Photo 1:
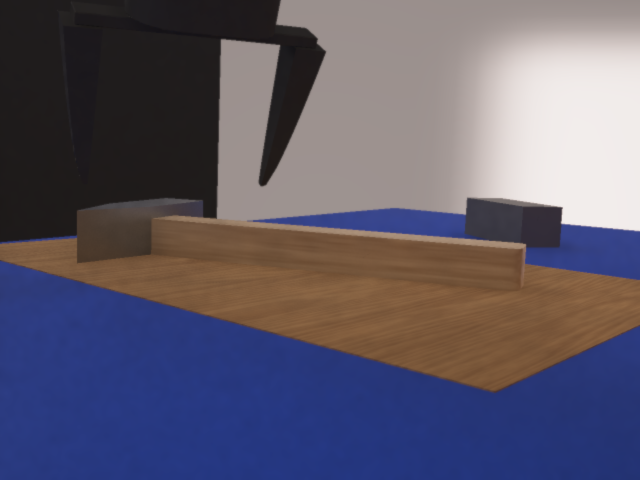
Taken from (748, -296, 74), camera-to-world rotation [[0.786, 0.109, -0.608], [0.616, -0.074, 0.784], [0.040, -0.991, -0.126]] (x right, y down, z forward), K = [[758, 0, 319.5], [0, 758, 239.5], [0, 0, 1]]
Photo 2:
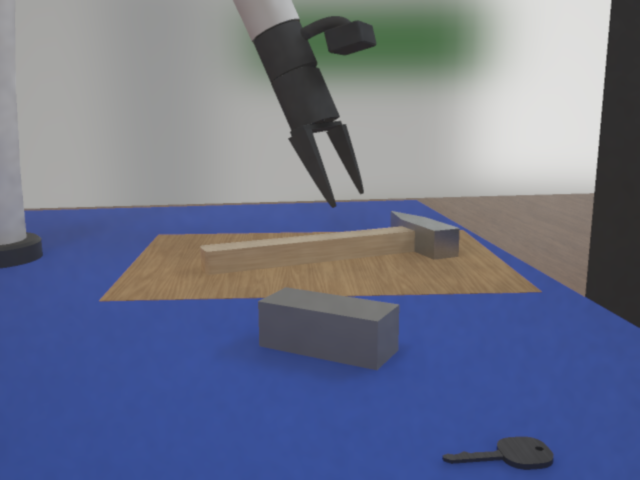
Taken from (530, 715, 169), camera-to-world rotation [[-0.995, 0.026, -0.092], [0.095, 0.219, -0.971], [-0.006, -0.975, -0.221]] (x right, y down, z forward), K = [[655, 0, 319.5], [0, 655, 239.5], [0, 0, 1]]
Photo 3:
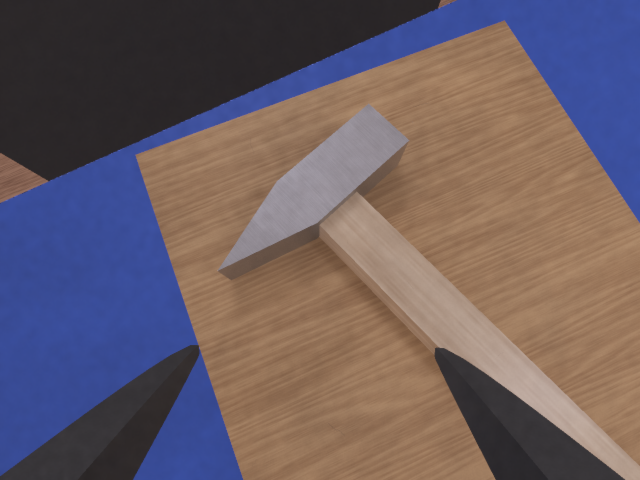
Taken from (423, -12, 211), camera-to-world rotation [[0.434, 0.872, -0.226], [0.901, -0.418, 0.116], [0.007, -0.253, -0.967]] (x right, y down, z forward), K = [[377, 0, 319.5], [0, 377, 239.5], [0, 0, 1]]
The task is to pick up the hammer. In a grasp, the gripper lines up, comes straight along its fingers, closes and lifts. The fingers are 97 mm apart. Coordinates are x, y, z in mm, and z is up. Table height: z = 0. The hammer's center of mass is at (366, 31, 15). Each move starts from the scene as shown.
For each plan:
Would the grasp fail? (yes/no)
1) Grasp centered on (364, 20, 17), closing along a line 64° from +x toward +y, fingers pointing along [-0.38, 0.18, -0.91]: yes
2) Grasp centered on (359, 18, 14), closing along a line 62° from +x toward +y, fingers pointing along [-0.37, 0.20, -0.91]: yes
